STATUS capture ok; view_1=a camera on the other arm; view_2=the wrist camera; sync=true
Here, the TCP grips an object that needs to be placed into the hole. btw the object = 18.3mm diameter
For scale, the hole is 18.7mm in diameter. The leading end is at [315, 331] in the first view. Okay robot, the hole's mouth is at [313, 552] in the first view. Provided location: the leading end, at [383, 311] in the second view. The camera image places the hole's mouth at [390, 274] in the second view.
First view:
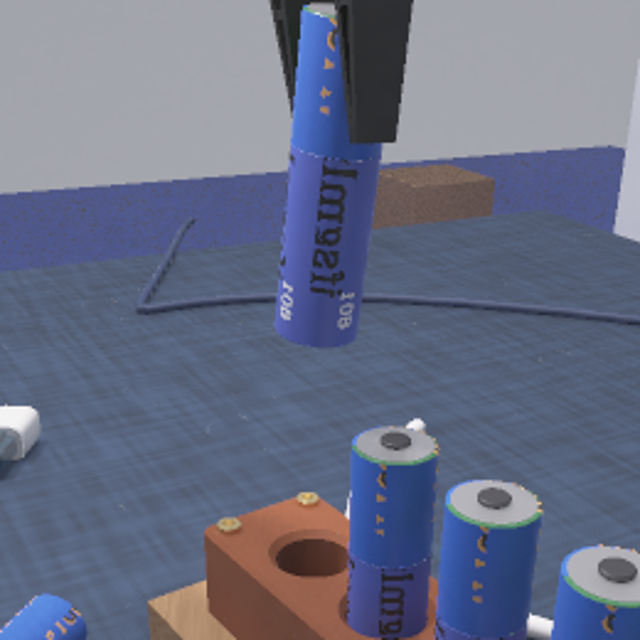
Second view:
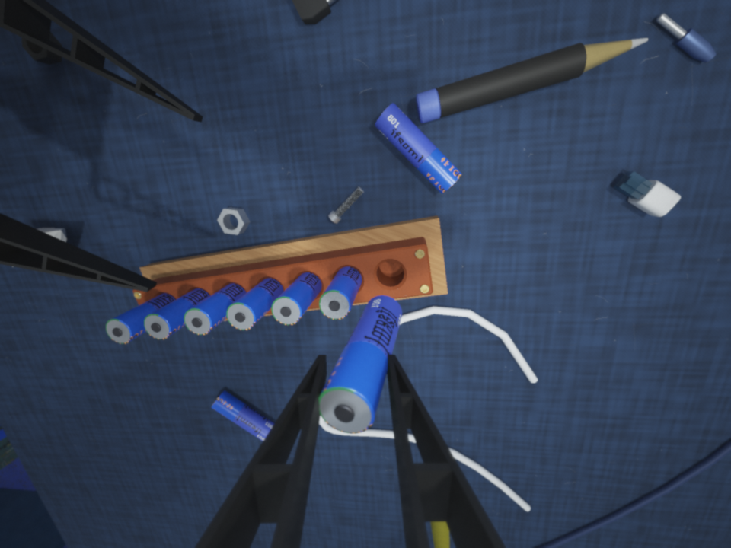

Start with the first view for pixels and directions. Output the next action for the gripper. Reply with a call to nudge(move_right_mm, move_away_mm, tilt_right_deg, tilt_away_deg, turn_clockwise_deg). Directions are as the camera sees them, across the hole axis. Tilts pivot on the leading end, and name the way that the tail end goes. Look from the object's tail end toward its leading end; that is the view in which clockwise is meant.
nudge(-0.1, 0.0, -5, 5, 0)
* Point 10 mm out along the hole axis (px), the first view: [314, 517]
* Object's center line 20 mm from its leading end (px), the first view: [325, 244]
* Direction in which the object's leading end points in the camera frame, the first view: [-0.13, 0.84, 0.52]
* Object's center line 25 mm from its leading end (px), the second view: [373, 339]
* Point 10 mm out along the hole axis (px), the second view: [389, 279]
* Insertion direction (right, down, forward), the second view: [0.13, -0.32, 0.94]
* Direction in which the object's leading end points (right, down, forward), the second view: [0.24, -0.36, 0.90]
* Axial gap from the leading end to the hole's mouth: 57.7 mm
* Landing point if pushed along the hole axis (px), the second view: [390, 274]
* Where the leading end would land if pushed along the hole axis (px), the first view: [314, 552]
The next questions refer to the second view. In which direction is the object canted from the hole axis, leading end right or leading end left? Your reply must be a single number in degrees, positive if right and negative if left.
+5.9
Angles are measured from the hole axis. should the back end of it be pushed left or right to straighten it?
right
